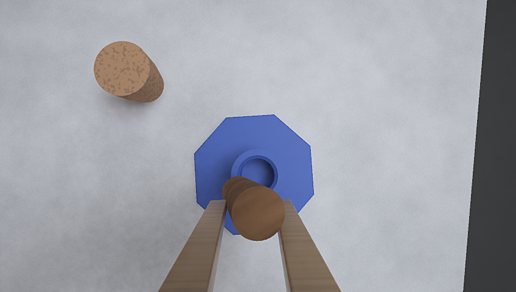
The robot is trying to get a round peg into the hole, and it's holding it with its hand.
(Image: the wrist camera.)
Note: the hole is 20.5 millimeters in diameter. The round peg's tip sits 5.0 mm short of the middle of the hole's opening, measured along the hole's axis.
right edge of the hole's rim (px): (274, 175)

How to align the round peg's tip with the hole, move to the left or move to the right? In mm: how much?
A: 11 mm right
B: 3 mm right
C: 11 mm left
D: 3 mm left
A

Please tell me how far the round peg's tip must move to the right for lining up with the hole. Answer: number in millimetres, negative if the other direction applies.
11
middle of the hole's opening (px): (257, 175)

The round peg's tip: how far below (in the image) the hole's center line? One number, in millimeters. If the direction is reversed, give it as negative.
9

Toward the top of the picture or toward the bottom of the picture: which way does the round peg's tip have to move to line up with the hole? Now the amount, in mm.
up, 9 mm

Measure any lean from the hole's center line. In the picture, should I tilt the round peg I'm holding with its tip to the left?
No

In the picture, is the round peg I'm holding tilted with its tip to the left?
Yes
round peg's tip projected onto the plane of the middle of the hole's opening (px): (238, 191)
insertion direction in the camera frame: [-0.02, 0.05, 1.00]
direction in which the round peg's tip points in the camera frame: [-0.17, 0.05, 0.98]
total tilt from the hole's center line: 9°
